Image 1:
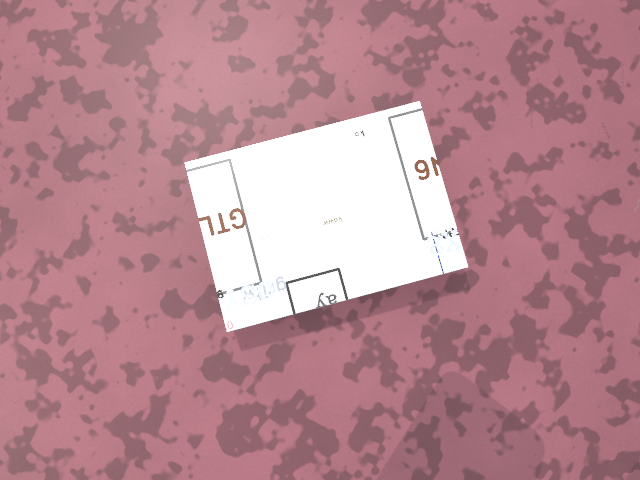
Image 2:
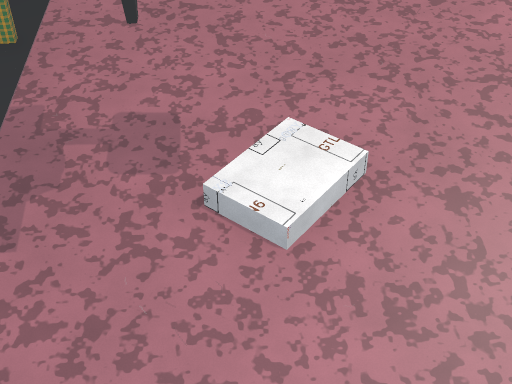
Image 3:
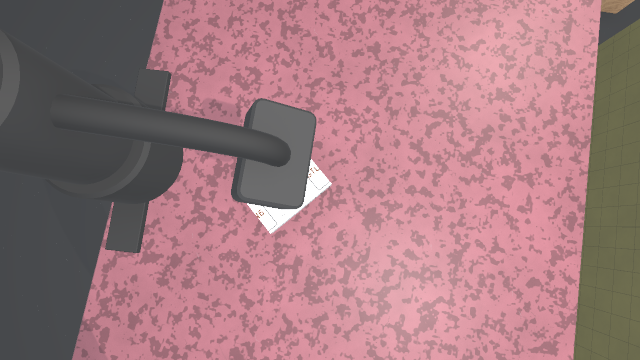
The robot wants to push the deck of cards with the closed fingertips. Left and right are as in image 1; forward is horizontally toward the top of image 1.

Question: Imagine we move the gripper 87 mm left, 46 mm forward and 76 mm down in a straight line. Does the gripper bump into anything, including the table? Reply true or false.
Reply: false
